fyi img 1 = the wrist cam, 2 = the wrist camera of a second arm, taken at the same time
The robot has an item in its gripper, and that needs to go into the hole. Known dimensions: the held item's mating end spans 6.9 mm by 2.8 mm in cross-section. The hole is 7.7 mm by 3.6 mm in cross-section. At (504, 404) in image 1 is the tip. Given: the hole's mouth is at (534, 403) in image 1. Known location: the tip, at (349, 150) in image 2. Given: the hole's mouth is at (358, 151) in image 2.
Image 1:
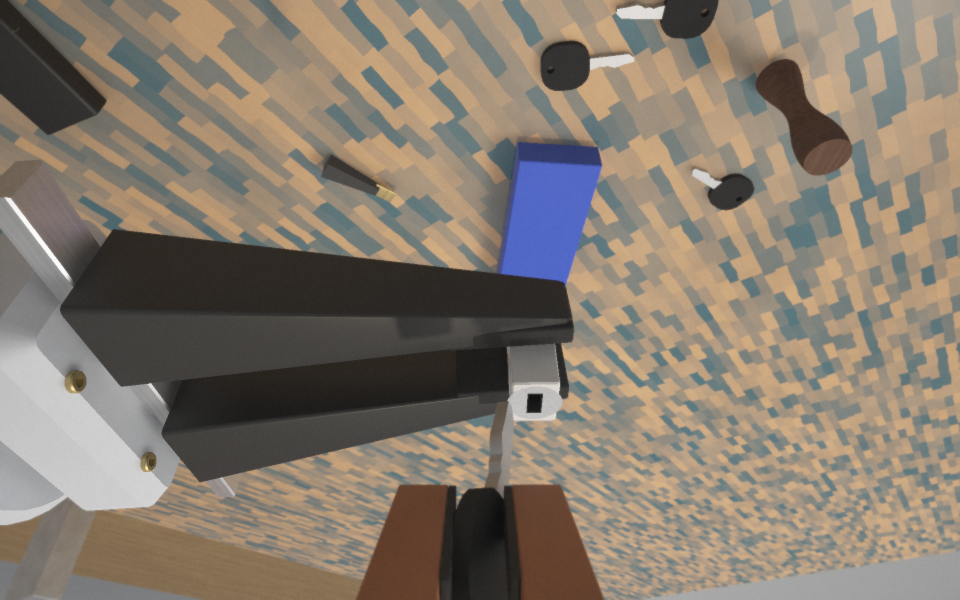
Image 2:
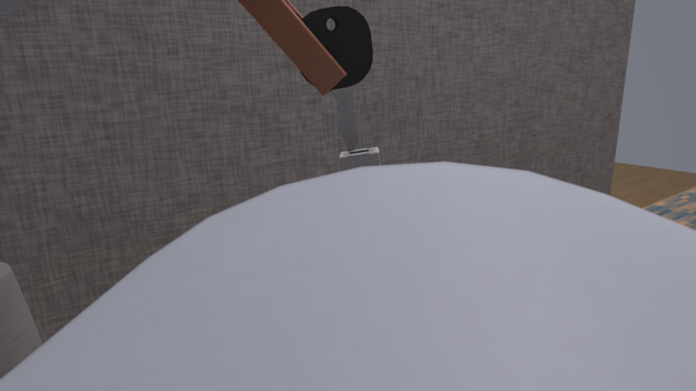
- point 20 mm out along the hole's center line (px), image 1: (541, 482)
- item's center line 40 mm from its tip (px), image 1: (485, 591)
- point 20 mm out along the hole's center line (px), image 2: (351, 99)
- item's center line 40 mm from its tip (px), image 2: (332, 34)
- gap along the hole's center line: 2 mm
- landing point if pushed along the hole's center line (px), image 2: (350, 156)
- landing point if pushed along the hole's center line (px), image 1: (504, 396)

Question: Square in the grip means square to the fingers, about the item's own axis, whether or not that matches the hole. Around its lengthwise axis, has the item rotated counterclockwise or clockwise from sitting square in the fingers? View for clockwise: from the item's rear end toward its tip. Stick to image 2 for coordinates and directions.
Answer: counterclockwise

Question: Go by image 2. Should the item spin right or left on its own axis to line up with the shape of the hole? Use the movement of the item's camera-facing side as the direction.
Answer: left

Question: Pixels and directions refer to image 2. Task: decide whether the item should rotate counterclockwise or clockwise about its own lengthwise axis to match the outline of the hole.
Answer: clockwise

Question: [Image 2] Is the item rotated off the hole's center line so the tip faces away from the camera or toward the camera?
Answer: away

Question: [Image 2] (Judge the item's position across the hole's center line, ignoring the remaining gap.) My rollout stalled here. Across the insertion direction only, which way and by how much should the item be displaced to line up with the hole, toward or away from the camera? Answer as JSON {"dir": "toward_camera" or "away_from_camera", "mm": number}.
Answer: {"dir": "away_from_camera", "mm": 7}

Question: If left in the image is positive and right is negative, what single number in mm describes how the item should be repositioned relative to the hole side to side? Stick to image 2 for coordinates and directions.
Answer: -3 mm

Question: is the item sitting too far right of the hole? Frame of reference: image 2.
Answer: no

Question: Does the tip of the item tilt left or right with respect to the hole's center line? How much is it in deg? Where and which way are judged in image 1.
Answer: right, 7°

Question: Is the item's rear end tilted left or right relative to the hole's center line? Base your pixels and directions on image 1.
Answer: left
